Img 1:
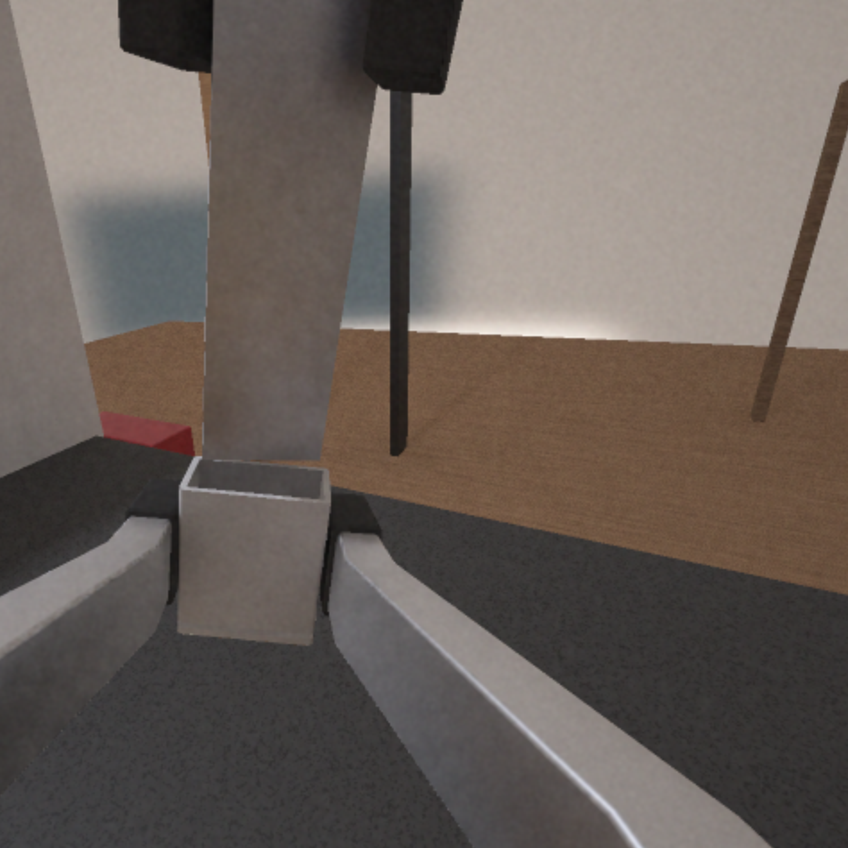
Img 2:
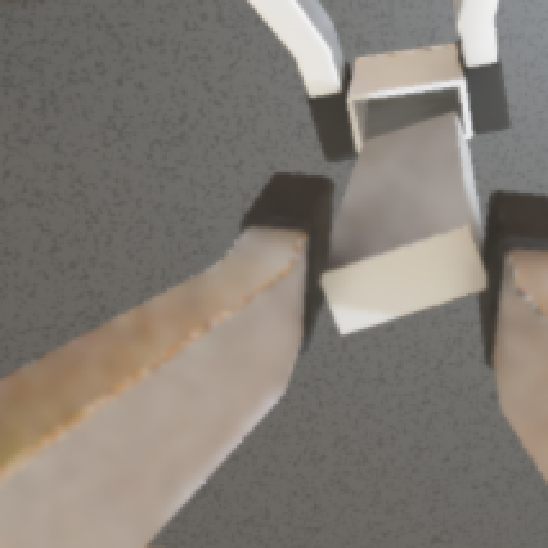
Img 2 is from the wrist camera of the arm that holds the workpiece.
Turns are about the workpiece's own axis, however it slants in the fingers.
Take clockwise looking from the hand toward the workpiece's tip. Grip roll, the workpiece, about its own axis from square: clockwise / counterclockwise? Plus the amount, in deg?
counterclockwise, 24°
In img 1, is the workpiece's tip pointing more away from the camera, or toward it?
away
